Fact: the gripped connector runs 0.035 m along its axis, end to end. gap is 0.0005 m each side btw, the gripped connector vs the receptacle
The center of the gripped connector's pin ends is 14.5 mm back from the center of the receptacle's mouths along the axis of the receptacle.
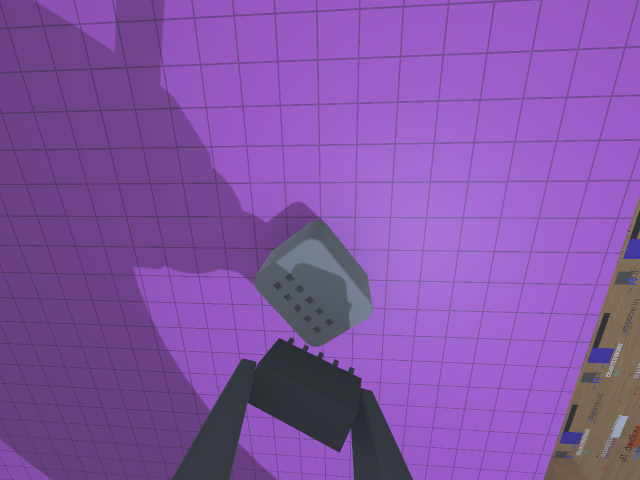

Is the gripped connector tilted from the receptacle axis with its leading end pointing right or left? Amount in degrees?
10 degrees right
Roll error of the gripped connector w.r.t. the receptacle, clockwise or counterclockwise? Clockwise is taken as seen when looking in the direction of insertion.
Counterclockwise
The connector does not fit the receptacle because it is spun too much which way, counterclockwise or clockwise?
counterclockwise
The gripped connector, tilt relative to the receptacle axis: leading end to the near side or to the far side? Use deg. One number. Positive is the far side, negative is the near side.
12
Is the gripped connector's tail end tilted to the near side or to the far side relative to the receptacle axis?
Near side
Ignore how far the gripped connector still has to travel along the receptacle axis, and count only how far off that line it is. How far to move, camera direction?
21.0 mm toward the camera.
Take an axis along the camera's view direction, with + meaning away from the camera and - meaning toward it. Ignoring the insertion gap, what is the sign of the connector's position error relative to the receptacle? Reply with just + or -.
+
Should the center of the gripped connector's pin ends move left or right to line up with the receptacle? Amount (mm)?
12.2 mm left
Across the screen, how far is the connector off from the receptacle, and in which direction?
12.2 mm to the right
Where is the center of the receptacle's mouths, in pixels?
(303, 304)
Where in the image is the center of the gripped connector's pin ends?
(318, 361)
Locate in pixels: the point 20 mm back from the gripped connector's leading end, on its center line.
(307, 385)
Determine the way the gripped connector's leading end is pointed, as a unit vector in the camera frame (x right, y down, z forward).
[0.21, -0.09, 0.97]
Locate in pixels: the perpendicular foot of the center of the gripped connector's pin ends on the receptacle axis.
(299, 321)
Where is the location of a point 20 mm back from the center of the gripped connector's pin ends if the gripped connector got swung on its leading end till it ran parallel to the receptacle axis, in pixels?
(313, 395)
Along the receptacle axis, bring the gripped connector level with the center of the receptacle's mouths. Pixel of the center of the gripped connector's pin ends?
(320, 342)
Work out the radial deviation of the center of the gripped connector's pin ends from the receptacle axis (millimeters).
24.3
